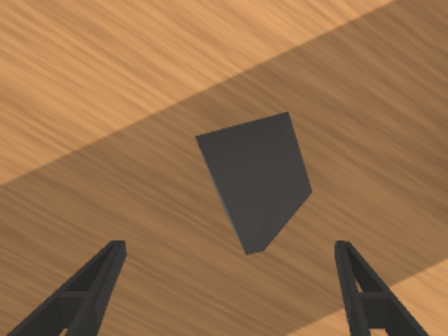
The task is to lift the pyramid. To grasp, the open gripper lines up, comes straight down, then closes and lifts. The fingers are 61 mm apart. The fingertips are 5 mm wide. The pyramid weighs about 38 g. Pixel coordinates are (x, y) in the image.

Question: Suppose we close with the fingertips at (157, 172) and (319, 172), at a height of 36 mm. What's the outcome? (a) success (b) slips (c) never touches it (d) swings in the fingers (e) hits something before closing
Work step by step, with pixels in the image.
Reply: Way in: clear.
Between the pads: nothing. They close 3 mm to the side of it.
Answer: c
